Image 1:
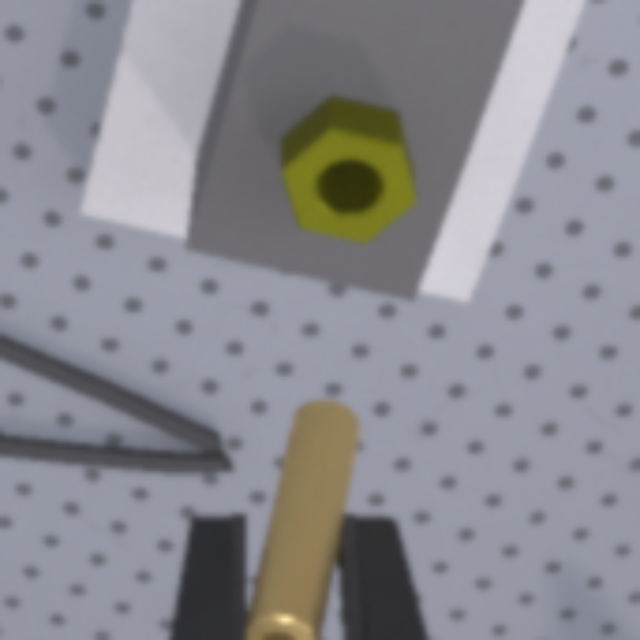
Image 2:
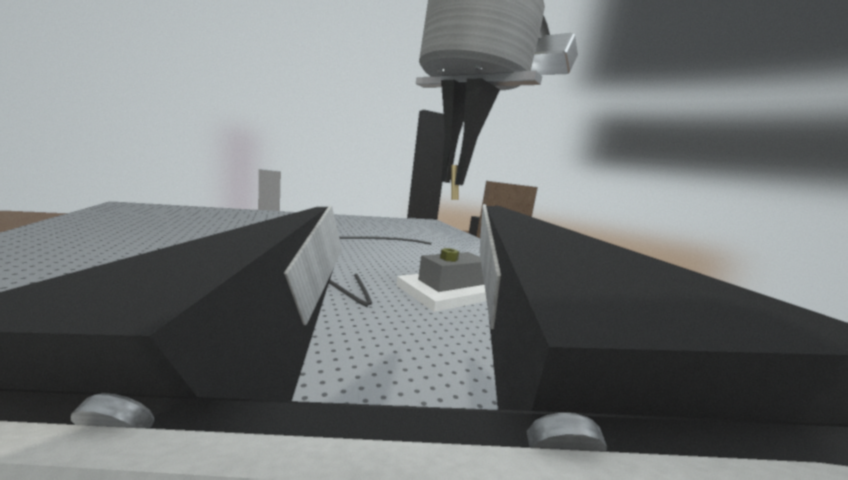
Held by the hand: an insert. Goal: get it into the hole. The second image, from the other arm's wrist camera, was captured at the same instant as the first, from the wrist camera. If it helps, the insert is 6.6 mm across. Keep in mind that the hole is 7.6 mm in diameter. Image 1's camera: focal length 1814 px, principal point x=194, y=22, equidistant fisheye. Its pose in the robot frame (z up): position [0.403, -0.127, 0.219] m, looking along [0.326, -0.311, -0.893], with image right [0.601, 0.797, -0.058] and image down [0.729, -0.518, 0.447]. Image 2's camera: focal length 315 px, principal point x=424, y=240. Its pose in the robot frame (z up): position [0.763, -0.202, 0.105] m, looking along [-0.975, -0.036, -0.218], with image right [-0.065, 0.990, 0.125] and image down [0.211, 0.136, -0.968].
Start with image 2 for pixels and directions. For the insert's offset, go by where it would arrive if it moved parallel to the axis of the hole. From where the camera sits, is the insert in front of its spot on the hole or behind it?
behind
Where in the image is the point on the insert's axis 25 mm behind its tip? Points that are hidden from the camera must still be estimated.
x=455, y=169
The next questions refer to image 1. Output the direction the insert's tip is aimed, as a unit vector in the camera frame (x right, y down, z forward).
[0.19, -0.48, 0.85]
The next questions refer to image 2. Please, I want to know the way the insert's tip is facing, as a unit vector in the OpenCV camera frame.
[0.01, 0.99, 0.17]
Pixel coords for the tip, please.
x=454, y=199
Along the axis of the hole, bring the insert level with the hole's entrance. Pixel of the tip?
x=447, y=249
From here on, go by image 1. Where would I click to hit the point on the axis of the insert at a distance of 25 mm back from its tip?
x=286, y=614
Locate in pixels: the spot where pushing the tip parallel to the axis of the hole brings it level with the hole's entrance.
x=325, y=189
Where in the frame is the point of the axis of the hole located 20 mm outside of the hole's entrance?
x=352, y=287
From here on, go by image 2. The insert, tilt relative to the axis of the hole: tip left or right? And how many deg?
Right, 8°
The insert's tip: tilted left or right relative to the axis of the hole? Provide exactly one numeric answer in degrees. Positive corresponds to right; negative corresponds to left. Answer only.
8
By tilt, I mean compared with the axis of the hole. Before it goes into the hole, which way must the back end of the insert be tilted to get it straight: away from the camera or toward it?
The back end must be tilted 2° toward the camera.
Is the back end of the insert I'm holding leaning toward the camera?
No.
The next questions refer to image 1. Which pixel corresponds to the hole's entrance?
x=349, y=189
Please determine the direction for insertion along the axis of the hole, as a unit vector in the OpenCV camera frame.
[0.06, -0.45, 0.89]
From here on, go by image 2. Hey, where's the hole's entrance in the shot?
x=450, y=250
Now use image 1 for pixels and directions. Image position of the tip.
x=326, y=424
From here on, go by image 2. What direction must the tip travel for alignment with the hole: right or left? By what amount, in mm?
Right, 2 mm
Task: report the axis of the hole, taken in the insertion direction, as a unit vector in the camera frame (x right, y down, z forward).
[-0.12, 0.97, 0.22]
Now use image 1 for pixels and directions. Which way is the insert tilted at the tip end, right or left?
Right
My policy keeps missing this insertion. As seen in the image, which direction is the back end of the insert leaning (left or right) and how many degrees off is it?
Left, 8 degrees
